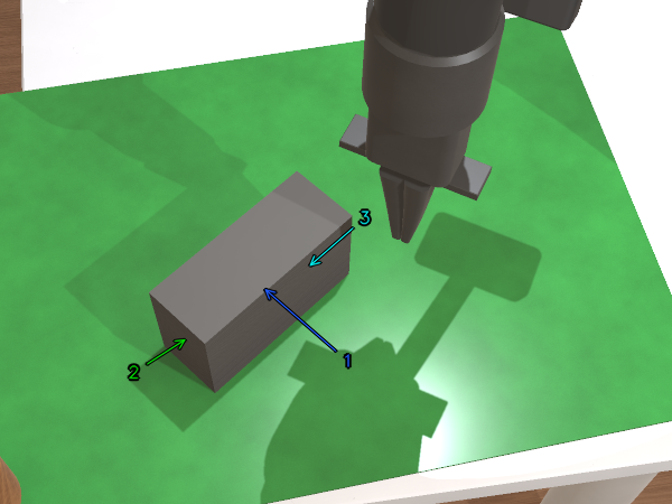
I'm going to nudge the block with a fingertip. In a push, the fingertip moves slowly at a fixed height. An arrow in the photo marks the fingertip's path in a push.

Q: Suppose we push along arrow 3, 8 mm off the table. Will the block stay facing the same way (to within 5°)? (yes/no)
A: yes
